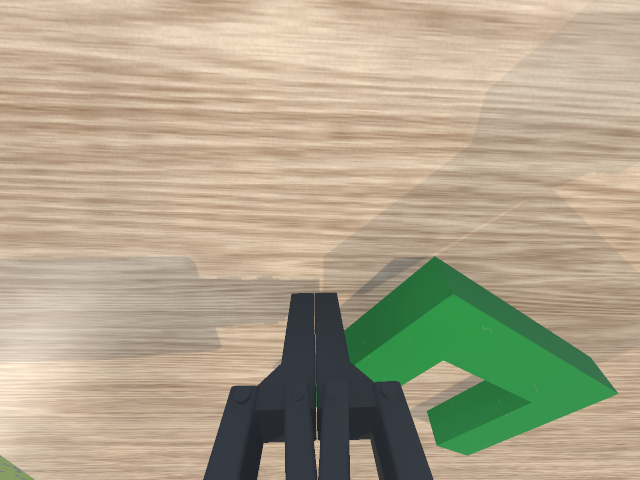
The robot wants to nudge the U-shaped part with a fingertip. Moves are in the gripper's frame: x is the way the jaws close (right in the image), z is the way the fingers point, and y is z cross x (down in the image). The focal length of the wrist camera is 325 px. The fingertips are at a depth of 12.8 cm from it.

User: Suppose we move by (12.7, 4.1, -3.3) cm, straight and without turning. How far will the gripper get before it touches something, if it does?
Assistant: About 0.9 cm
